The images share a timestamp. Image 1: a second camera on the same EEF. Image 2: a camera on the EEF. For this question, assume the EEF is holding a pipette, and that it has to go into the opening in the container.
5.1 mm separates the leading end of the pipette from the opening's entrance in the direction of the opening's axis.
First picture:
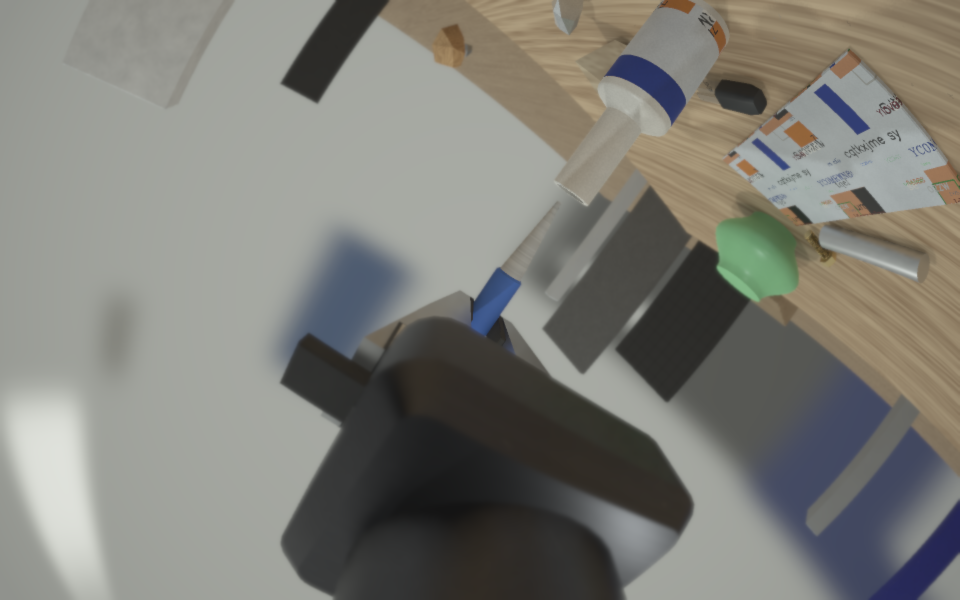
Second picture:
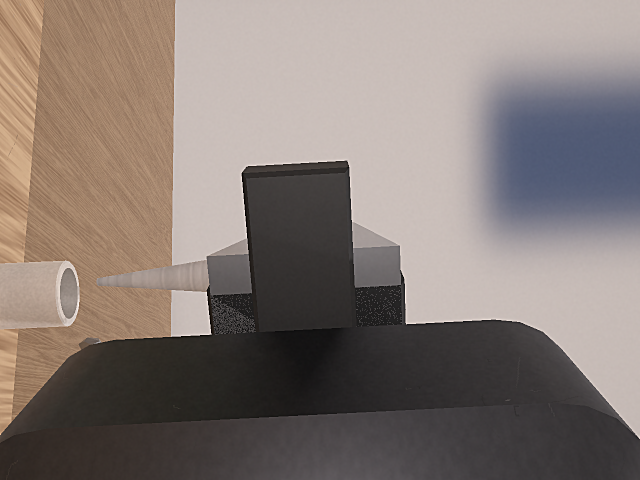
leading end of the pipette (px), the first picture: (559, 202)
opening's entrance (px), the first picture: (570, 193)
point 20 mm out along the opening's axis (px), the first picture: (542, 231)
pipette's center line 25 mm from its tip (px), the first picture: (527, 248)
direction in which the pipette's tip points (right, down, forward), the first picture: [0.55, -0.81, -0.21]
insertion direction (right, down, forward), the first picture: [0.57, -0.78, -0.25]
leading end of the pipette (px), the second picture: (97, 281)
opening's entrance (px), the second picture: (69, 293)
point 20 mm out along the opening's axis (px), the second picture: (143, 290)
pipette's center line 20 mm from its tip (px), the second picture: (167, 278)
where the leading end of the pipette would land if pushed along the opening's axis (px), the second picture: (79, 282)
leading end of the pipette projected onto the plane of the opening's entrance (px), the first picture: (566, 192)
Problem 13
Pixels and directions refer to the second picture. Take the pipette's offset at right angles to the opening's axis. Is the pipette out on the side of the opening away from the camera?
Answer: Yes
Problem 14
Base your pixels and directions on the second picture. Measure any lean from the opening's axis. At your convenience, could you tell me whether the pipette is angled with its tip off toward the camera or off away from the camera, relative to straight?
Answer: Away
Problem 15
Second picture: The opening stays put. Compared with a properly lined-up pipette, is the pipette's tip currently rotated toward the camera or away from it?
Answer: The tip is rotated 3° away from the camera.
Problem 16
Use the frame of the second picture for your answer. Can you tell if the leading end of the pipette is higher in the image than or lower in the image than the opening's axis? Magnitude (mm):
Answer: 2.8 mm higher
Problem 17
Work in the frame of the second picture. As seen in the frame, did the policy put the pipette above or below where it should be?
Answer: Above
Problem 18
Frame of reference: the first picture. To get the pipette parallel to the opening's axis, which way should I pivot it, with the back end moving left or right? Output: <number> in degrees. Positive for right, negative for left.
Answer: -2
